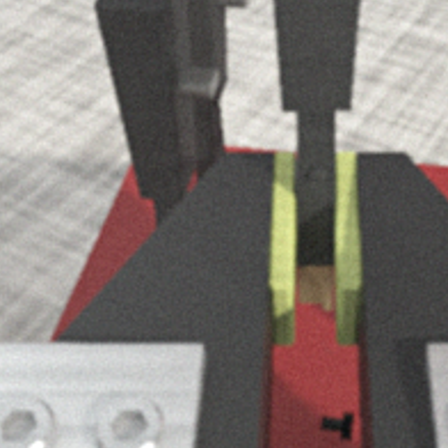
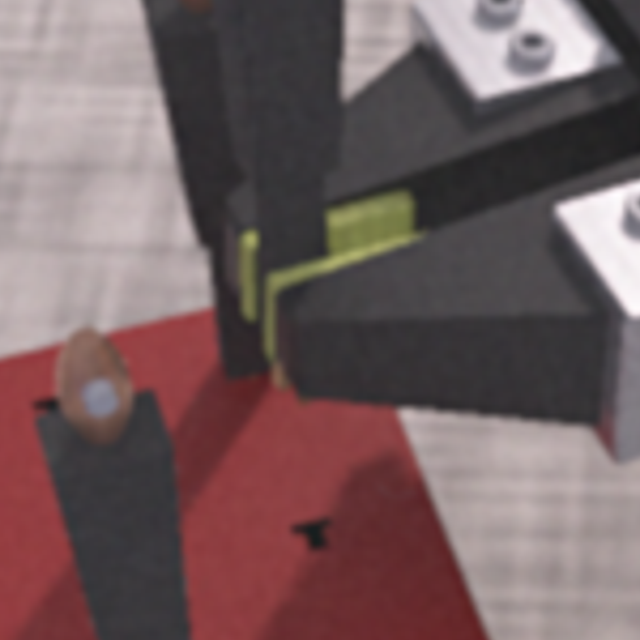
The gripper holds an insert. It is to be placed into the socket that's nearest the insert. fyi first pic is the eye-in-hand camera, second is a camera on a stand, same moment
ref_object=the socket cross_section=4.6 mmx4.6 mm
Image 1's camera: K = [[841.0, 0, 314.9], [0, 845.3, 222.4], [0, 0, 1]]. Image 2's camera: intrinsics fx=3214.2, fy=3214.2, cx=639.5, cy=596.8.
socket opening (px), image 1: (337, 424)
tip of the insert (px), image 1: (315, 297)
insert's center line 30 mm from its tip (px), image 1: (315, 98)
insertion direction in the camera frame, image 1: [-0.01, 0.73, 0.69]
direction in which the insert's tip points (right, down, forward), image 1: [0.00, 0.70, 0.72]
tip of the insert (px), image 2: (301, 392)
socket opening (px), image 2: (314, 535)
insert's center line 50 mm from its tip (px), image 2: (279, 14)
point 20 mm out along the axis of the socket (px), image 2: (298, 411)
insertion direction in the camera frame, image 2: [0.00, 0.64, 0.77]
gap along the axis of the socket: 26.4 mm
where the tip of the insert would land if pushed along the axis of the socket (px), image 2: (322, 557)
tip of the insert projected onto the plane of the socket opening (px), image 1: (313, 421)
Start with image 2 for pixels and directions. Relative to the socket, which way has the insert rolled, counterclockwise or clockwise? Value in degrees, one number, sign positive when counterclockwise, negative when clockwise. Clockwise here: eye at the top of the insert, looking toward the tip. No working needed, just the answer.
9
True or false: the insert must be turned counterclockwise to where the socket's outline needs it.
False
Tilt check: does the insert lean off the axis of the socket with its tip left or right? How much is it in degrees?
left, 3 degrees
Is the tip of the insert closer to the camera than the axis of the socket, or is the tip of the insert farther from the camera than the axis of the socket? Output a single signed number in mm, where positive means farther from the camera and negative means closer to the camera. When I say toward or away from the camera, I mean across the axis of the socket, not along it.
-3.4
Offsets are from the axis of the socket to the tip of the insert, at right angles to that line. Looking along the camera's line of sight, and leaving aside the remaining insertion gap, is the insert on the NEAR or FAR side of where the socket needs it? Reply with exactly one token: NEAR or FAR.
NEAR
